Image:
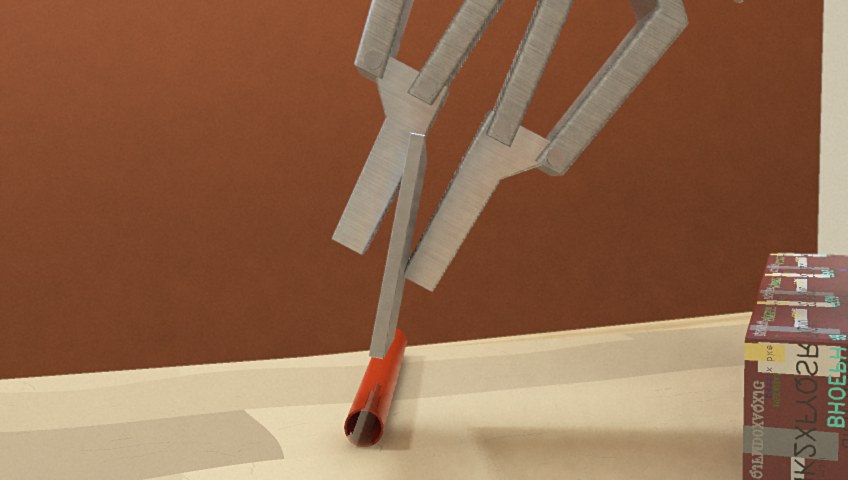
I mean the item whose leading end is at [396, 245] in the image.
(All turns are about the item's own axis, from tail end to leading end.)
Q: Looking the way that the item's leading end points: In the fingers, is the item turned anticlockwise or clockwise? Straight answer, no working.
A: clockwise
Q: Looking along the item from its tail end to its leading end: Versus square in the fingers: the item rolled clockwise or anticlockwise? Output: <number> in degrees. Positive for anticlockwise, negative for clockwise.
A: -17
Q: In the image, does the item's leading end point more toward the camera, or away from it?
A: toward
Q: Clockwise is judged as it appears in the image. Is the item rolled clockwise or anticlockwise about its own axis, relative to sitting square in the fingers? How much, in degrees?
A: anticlockwise, 17 degrees
